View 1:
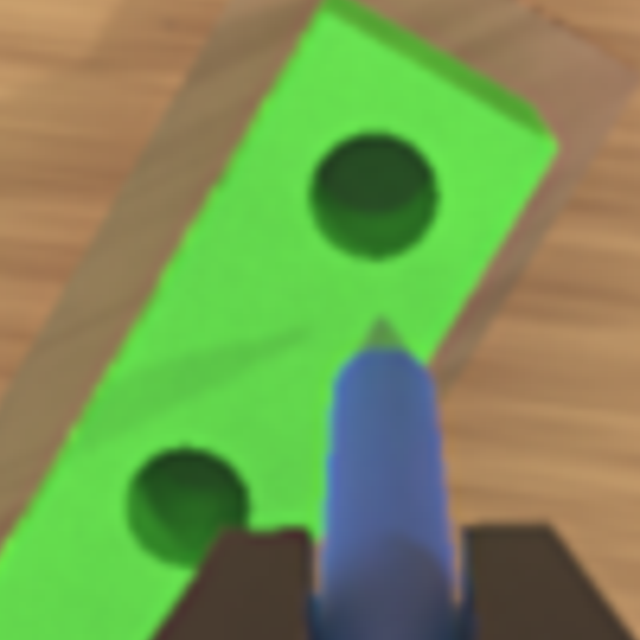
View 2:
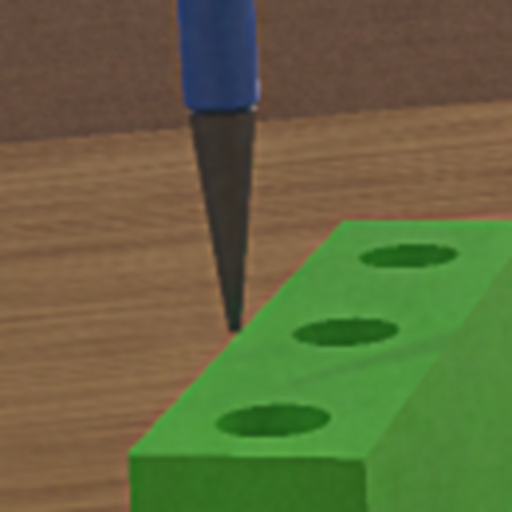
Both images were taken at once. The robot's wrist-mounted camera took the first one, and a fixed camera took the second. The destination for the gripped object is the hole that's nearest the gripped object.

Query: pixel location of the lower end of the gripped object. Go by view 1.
(382, 323)

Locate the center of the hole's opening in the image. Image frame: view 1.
(374, 196)

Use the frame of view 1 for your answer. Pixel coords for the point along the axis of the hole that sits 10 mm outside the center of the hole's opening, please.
(374, 214)

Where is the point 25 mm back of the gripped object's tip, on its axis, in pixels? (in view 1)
(383, 390)

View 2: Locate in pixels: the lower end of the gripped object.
(234, 331)

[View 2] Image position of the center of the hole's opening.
(272, 420)

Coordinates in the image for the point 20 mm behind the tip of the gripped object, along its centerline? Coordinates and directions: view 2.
(225, 161)

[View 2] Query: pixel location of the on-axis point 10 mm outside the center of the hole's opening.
(268, 335)

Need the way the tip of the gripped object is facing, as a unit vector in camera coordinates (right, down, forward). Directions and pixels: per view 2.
[0.05, 0.98, 0.21]

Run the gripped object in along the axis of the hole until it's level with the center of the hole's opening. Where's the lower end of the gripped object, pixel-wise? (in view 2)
(238, 397)

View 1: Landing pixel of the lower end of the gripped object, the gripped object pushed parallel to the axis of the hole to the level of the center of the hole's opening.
(381, 305)

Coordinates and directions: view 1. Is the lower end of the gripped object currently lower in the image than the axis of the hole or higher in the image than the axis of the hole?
Lower

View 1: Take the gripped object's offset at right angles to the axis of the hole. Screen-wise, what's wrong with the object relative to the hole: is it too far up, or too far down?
It's too far down on the screen.
